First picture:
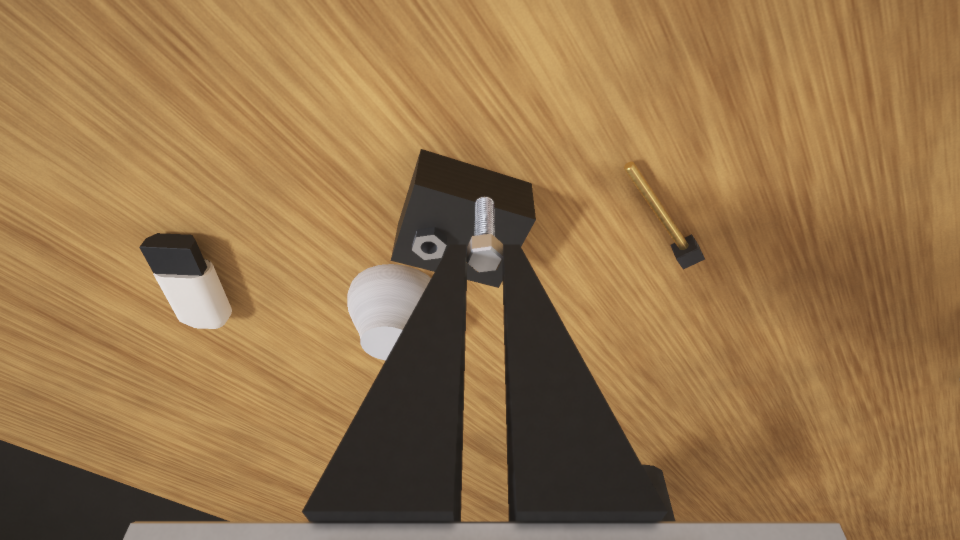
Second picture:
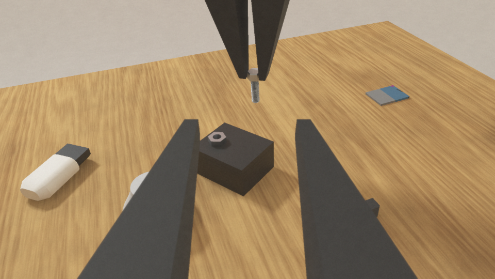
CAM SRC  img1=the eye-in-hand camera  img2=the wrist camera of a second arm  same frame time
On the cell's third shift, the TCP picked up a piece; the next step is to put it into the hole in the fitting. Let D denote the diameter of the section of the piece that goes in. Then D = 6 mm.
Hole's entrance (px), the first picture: [429, 247]
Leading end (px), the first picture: [484, 203]
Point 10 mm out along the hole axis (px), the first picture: [426, 266]
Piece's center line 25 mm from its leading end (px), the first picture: [484, 260]
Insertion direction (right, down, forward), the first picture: [0.00, -0.69, 0.72]
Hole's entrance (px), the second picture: [217, 136]
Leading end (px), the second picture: [255, 101]
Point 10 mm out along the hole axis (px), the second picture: [215, 125]
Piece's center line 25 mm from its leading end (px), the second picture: [254, 71]
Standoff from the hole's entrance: 15 mm
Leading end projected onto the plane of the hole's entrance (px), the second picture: [256, 117]
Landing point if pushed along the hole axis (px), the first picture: [484, 177]
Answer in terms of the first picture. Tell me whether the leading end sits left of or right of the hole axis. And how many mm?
Right, 18 mm
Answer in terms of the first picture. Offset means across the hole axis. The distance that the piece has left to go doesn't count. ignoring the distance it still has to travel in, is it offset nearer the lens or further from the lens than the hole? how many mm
nearer the lens, 33 mm
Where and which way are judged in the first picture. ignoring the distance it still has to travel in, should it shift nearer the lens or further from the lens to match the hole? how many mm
further from the lens, 33 mm
